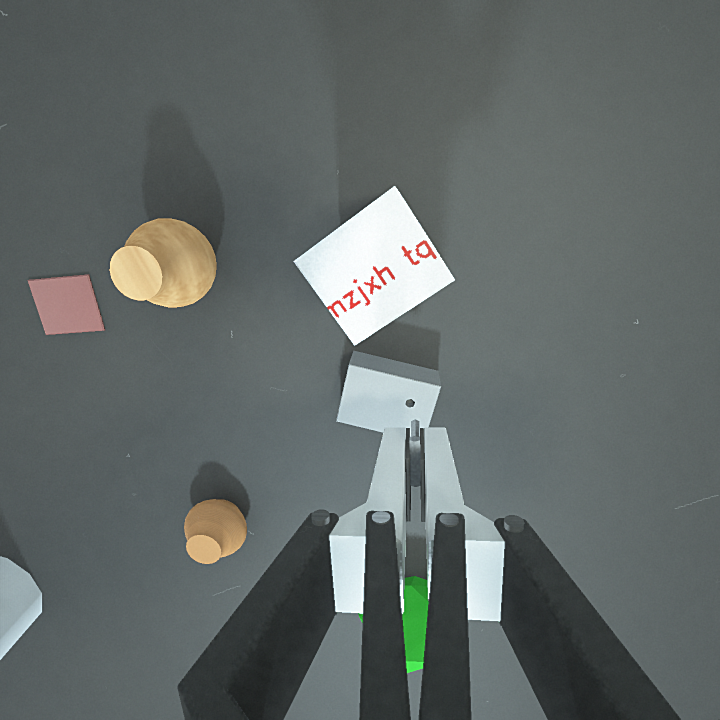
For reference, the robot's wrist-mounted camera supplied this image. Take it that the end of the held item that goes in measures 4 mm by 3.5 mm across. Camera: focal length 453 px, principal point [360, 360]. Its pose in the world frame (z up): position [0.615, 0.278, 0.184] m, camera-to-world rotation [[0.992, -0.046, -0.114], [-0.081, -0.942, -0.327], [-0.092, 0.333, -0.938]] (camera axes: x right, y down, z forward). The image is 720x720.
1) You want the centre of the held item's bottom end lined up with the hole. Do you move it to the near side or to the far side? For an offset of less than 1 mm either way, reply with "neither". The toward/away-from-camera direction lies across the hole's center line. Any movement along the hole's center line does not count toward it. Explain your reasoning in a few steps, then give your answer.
Leading end at [415, 423], hole at [410, 403]
Gap along the axis ≈ 18.8 mm
Pushed straight in, it lands at [414, 404]
Its miss has a component of 1.2 px to the far side
Scale that way ≈ 1.97 px/mm
Offset = 1.2 / 1.97 = 0.6 mm
Final answer: neither

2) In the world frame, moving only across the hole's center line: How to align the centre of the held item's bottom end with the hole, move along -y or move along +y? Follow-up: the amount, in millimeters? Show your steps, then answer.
Move right ≈ -1.9 mm, along [1.00, -0.01, 0.00]
Move to the far side ≈ -0.6 mm, along [-0.01, -1.00, 0.00]
y: -1.9 × -0.01 + -0.6 × -1.0 = 0.6 mm
Final answer: +y, 0.6 mm

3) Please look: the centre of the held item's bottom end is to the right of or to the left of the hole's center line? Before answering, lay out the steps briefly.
Leading end at [415, 423], hole at [410, 403]
Gap along the axis ≈ 18.8 mm
Pushed straight in, it lands at [414, 404]
Its miss has a component of 4.2 px right
Scale that way ≈ 2.17 px/mm
Offset = 4.2 / 2.17 = 1.9 mm
Final answer: right

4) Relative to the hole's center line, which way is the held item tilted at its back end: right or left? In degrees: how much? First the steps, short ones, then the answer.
Leading end at [415, 423]
30 mm back along its center line: [415, 459]
If it were straight, that would be at [417, 461]
The difference has a component of 1.7 px left
At about 2.78 px/mm, that's 1.7 / 2.78 = 0.6 mm
Its back end leans asin(0.6 / 30) = 1° that way, so its leading end points right
Final answer: left, 1°

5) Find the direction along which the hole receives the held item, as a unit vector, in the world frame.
[0.00, 0.00, -1.00]

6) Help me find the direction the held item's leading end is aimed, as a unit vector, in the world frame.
[0.02, -0.03, -1.00]

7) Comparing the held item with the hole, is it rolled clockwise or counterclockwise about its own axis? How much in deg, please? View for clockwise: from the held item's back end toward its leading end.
Can't tell exactly from this view: somewhere between 7° counterclockwise and 37° counterclockwise. I'd look again from closer, or from another side.

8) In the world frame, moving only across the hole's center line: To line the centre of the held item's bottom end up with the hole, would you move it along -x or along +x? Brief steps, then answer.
Move right ≈ -1.9 mm, along [1.00, -0.01, 0.00]
Move to the far side ≈ -0.6 mm, along [-0.01, -1.00, 0.00]
x: -1.9 × 1.0 + -0.6 × -0.01 = -1.9 mm
Final answer: -x

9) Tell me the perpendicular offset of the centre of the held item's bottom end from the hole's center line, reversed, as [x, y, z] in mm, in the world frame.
[-1.9, 0.6, 0.0]
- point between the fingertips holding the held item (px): [415, 456]
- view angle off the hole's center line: 25°
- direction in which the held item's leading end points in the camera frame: [0.11, -0.31, 0.95]
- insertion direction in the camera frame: [0.09, -0.33, 0.94]
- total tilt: 2°
